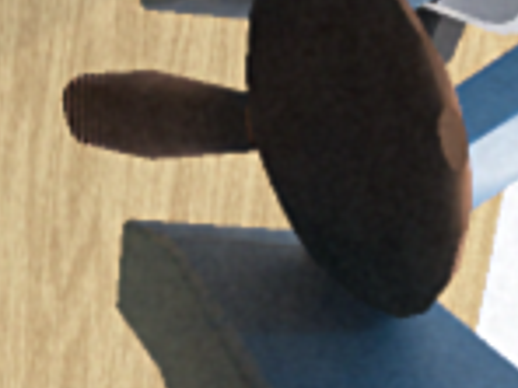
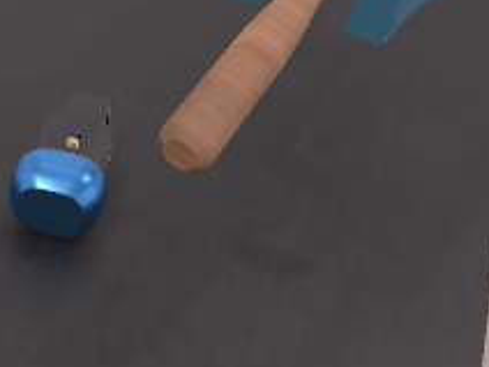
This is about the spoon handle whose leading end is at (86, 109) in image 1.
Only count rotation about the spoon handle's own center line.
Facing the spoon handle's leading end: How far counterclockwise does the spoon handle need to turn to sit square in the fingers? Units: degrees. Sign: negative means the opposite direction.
17.9
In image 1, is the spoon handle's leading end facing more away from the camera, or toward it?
Away
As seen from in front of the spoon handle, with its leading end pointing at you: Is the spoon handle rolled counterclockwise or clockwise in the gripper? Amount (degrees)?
Clockwise, 17.9°
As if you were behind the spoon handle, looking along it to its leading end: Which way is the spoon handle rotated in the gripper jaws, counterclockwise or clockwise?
Counterclockwise
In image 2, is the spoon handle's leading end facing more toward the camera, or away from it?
Toward
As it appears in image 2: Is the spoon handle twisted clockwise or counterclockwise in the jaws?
Clockwise
